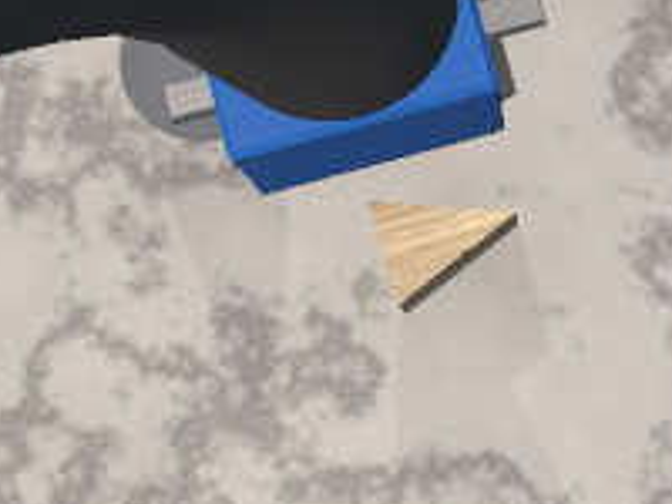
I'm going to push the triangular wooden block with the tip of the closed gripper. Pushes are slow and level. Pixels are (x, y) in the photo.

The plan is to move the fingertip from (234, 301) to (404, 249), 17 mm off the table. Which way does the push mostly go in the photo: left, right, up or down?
right

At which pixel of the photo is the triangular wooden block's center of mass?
(430, 245)

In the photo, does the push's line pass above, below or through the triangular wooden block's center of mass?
Through it

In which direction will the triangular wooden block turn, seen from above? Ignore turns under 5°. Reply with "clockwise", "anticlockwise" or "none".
none
